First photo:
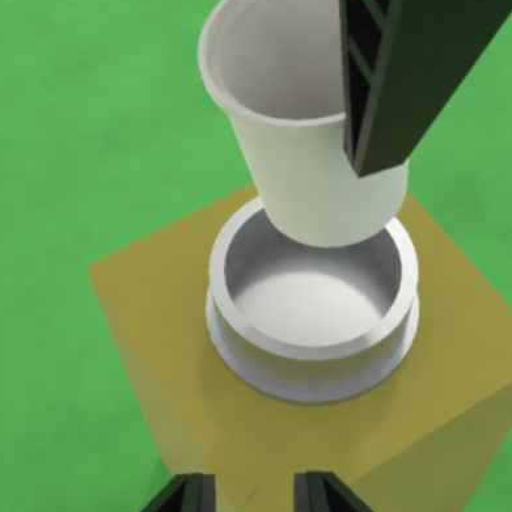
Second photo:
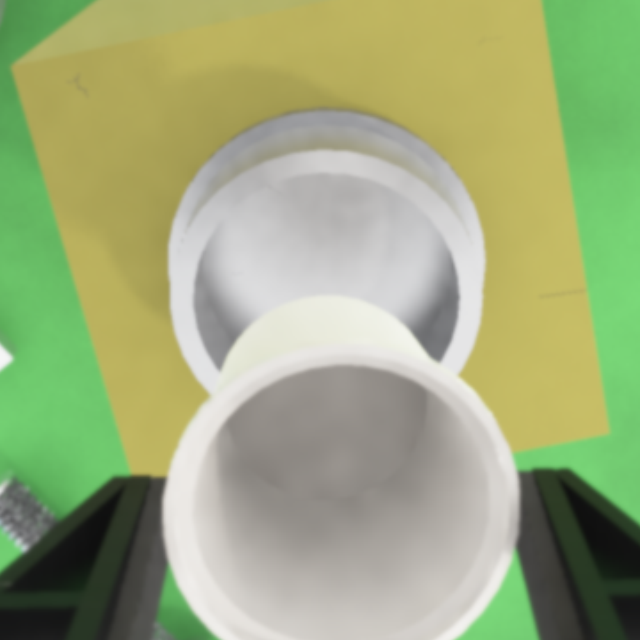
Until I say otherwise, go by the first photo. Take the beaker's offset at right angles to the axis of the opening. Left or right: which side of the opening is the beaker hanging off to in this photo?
right
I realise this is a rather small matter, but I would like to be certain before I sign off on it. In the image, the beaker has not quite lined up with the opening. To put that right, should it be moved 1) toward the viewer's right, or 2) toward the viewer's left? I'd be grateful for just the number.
2
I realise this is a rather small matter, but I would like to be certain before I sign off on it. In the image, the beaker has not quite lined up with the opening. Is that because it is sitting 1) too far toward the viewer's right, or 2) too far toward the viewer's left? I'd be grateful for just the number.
1
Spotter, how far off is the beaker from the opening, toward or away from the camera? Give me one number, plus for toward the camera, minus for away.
-1 mm
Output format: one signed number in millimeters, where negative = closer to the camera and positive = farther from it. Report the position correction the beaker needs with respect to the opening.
-1
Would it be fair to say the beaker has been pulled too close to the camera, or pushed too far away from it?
pushed
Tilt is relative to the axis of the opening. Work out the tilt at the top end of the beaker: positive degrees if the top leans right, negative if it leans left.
-8°
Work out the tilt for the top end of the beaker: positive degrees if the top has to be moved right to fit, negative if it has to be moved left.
+8°
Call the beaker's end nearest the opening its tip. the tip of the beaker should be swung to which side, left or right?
left
